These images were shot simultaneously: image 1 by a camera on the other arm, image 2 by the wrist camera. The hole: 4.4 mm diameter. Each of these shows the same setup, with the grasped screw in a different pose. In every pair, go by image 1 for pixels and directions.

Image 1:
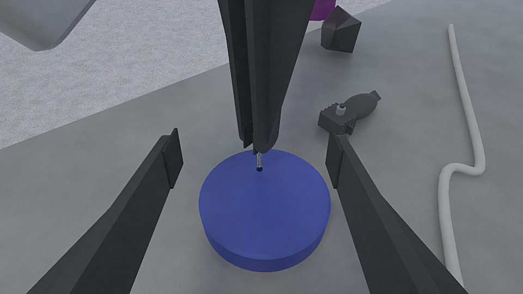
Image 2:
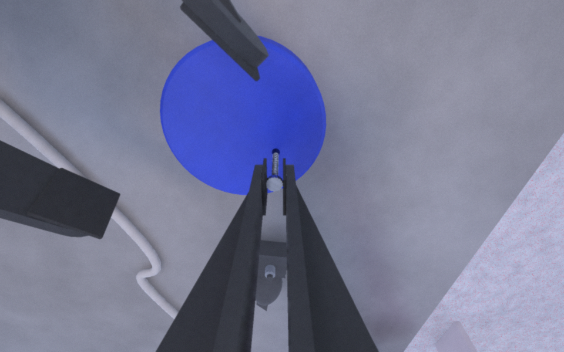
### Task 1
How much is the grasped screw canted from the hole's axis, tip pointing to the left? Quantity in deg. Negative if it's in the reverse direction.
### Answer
0

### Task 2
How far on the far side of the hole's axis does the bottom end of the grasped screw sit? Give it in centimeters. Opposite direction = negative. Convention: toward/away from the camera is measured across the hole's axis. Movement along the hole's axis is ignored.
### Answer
0.00
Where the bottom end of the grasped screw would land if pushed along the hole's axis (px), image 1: (259, 169)

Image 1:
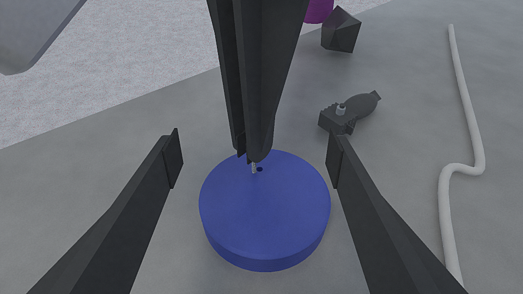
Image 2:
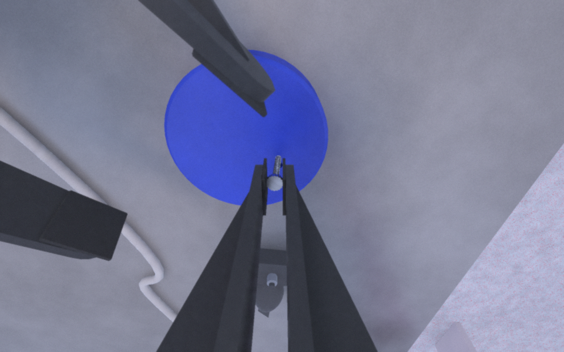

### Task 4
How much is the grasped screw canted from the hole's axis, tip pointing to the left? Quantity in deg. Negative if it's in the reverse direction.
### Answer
-1

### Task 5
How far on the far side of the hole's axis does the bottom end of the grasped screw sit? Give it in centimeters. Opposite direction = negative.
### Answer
-0.36
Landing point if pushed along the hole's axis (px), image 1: (254, 173)

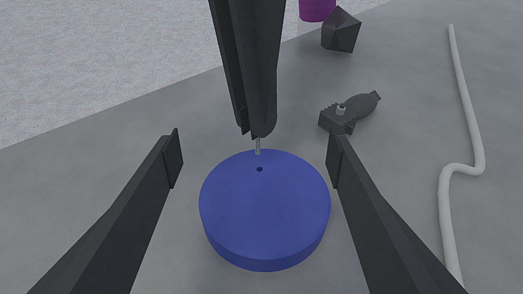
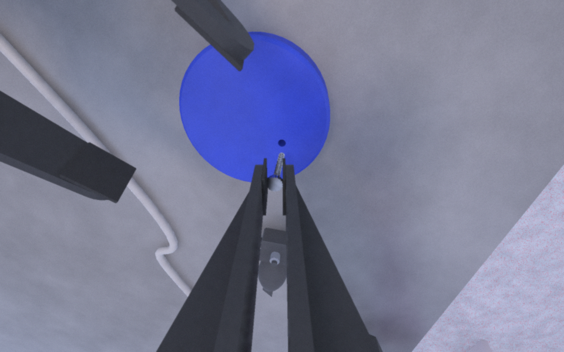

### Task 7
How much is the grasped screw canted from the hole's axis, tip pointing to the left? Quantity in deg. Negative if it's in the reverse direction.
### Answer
0

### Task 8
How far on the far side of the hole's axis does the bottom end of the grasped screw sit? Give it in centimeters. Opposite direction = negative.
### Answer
0.11
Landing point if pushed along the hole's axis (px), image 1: (257, 167)

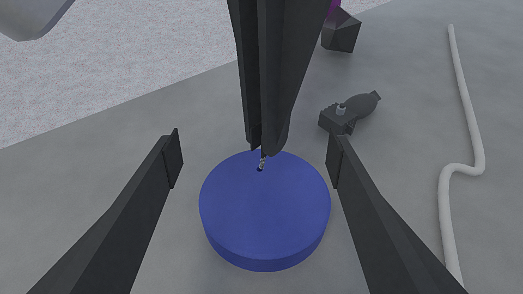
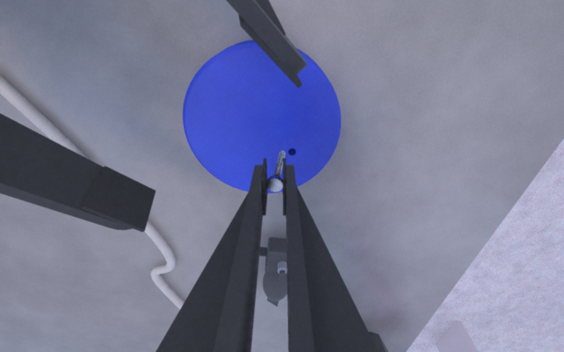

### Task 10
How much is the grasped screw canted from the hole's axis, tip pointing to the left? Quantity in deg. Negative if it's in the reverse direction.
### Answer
8

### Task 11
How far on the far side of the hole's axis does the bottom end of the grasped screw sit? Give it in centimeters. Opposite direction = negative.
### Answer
-0.63
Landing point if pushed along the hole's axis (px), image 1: (261, 176)

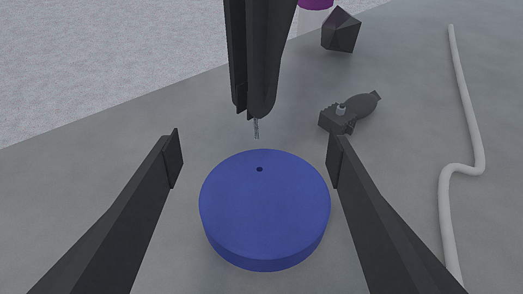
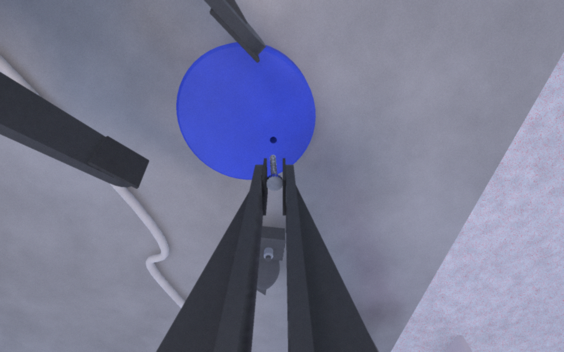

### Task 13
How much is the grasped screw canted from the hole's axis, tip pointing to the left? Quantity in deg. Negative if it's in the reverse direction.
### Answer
-3

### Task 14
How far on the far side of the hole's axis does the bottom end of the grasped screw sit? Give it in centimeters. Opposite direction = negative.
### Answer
-0.09
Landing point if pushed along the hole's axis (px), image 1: (257, 170)
